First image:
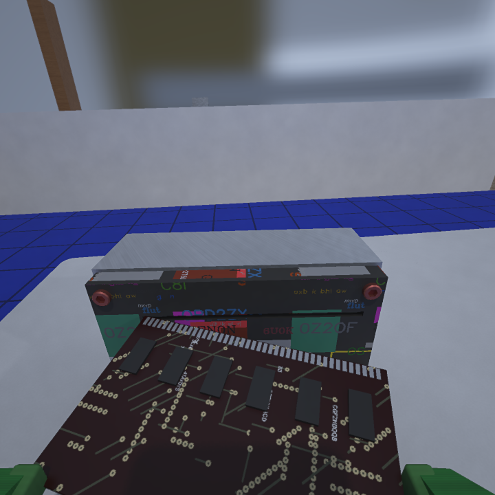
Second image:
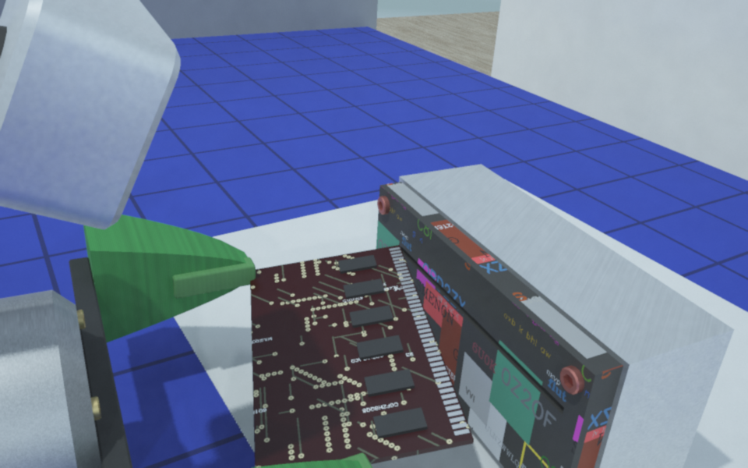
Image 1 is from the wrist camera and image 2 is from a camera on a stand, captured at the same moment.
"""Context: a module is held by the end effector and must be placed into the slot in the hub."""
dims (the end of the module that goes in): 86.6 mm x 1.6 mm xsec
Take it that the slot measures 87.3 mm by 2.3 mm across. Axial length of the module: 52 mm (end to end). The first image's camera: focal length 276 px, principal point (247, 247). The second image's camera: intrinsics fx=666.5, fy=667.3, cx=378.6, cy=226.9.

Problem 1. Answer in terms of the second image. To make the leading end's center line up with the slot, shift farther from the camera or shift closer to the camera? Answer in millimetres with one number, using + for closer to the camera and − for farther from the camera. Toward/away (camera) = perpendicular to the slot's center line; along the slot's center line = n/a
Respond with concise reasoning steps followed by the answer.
The second image: leading end at (429, 325), slot at (468, 316)
The first image: leading end at (253, 341), slot at (252, 316)
Let g be the gap along the axis, d the offset away from the second image's camera, and s the offset downward in the second image
s ≈ -0.1 mm
In the second image it looks 11.5 mm out along the axis: 0.86 g + 0.5 d = 11.5
In the first image it looks 0.0 mm across the axis (right is positive): -0.76 d + 0.65 s = 0.0
Solving: g = 13.4 mm, d = -0.1 mm
=> -0.1
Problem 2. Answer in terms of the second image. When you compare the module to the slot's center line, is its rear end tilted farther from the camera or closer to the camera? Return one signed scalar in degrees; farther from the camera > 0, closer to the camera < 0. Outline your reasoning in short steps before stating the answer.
If it were straight, the module would be seen about 63° from end-on
It's seen about 81° from end-on
Its rear end leans 81 - 63 = 18° farther from the camera, so its leading end points closer to the camera
=> 18
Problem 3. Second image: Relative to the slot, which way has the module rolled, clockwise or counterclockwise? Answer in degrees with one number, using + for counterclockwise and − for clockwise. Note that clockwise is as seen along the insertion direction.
-2
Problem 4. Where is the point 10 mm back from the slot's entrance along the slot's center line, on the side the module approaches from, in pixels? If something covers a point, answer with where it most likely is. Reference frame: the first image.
(253, 334)
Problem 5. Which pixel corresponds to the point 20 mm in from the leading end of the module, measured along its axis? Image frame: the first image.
(236, 396)
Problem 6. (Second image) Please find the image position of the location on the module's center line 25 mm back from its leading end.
(345, 341)
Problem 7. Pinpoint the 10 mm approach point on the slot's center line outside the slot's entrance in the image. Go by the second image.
(439, 323)
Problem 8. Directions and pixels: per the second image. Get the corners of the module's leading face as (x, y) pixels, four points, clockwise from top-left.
(400, 248), (471, 432), (471, 436), (401, 251)
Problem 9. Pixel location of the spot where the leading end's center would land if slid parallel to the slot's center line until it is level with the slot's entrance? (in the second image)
(468, 315)
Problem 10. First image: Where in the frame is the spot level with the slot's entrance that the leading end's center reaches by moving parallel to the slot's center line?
(252, 316)
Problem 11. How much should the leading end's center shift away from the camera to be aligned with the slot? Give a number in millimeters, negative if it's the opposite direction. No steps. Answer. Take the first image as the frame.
0.1
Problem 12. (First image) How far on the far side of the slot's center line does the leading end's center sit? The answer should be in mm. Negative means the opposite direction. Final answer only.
-0.1
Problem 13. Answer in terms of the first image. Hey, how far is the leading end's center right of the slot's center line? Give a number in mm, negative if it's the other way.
0.0
